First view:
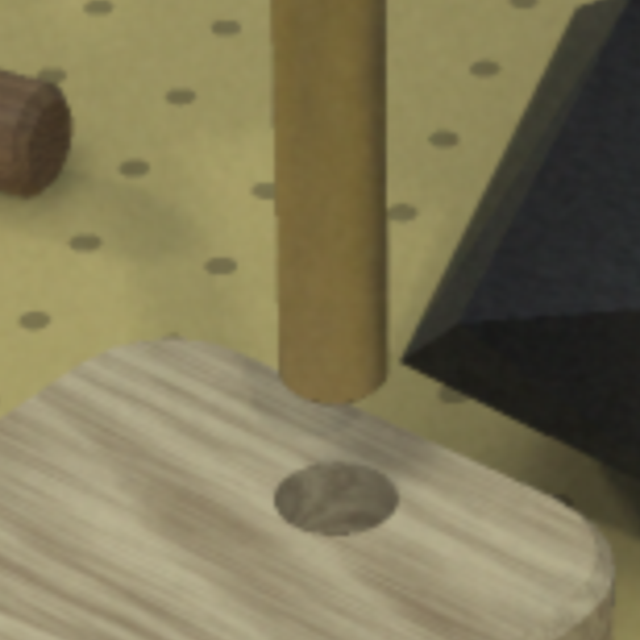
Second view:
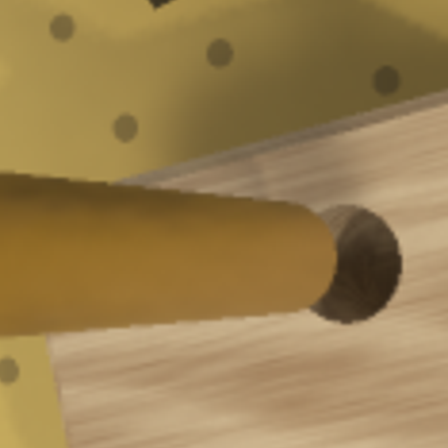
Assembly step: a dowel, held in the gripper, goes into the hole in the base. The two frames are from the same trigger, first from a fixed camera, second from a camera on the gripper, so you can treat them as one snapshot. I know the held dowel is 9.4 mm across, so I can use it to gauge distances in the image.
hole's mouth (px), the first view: x=336, y=498
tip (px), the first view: x=333, y=380
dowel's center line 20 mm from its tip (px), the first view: x=330, y=178
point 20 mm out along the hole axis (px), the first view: x=332, y=304
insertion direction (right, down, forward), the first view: [0.01, 0.72, 0.69]
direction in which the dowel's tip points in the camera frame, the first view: [0.00, 0.72, 0.69]
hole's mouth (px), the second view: x=345, y=264
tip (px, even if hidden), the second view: x=288, y=257
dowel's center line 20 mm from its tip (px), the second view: x=179, y=256
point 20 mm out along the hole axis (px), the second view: x=256, y=265
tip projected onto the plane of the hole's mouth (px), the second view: x=337, y=257
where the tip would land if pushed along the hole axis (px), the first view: x=336, y=491
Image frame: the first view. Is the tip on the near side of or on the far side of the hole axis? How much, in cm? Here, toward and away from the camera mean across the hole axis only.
0.1 cm to the far side
